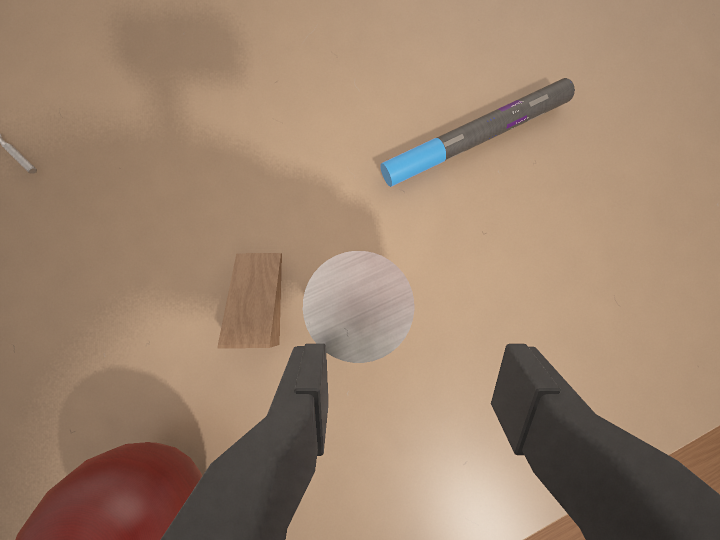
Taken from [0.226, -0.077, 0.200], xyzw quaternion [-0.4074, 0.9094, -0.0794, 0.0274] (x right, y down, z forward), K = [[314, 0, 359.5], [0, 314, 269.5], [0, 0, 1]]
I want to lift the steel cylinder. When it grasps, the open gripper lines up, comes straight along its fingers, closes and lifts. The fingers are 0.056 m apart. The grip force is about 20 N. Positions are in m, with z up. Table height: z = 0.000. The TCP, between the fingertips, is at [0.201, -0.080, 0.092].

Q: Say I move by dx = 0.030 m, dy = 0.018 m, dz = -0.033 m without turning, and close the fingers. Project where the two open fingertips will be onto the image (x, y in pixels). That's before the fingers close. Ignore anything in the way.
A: [257, 338] and [385, 338]

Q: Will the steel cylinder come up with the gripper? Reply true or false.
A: false
